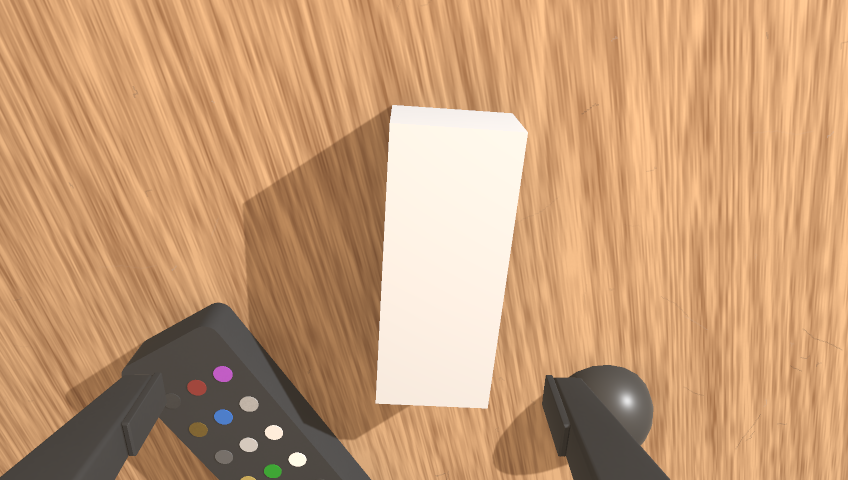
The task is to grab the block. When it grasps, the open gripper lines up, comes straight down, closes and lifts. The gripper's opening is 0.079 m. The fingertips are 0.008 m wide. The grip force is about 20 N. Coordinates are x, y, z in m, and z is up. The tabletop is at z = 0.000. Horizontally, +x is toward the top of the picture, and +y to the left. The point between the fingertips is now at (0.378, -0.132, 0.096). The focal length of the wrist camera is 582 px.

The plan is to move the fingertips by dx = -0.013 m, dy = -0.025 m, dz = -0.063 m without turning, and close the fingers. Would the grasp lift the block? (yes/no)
no

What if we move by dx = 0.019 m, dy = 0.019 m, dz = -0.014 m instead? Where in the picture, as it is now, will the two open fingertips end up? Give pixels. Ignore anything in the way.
(86, 277) and (452, 281)

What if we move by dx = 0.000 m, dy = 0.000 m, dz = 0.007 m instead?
(151, 408) and (550, 410)

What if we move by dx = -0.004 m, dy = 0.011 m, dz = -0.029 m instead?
(169, 327) and (477, 329)

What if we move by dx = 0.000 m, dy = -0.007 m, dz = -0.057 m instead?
(262, 265) and (525, 268)

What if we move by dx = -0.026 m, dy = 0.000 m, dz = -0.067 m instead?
(257, 322) and (494, 324)

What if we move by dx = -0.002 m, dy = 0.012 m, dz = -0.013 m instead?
(134, 356) and (477, 359)

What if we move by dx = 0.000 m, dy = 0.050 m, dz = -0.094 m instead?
(124, 221) and (349, 224)
